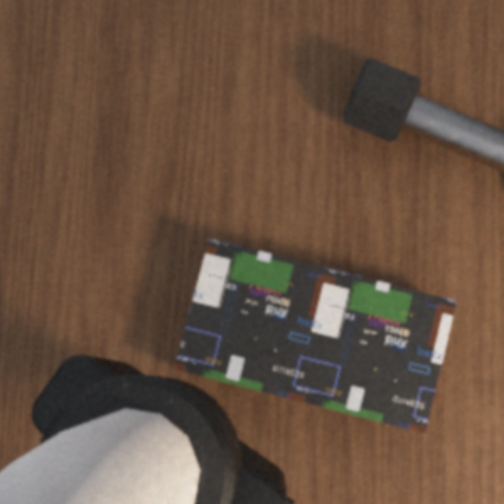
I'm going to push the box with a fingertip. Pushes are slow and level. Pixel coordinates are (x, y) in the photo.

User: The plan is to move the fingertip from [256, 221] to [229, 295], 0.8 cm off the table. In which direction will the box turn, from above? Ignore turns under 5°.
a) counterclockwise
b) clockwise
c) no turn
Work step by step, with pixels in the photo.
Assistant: In the photo, it goes mostly down.
The center of mass is at [314, 337].
The push's line passes left of the center of mass.
Pushing down, left of the center of mass, turns it counterclockwise.
Answer: a
